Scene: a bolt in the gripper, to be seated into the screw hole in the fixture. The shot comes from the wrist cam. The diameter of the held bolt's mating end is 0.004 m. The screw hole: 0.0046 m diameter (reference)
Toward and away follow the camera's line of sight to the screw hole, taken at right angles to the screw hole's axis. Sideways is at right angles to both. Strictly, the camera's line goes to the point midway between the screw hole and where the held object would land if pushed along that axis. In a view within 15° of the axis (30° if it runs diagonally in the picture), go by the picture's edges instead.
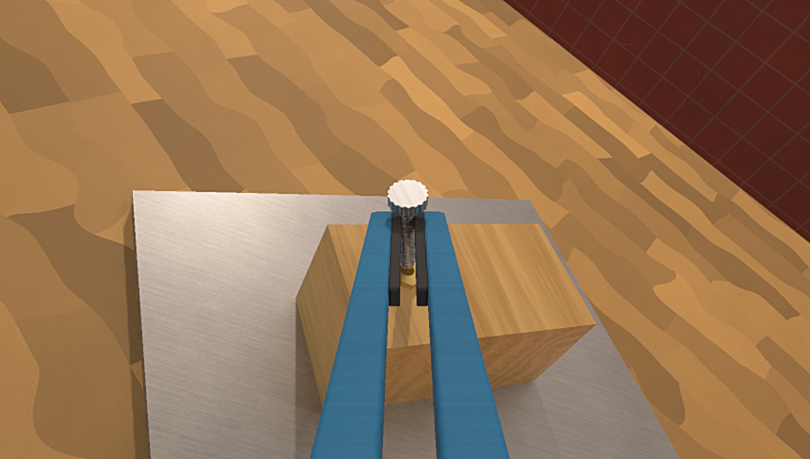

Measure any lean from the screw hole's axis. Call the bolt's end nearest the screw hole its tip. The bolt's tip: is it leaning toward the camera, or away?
away
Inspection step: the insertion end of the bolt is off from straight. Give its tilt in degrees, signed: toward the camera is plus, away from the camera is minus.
-9°
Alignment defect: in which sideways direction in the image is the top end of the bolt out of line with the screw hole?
Left
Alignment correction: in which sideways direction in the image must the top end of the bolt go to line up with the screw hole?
Right
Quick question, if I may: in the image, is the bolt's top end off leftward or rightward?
It is off 20° leftward.
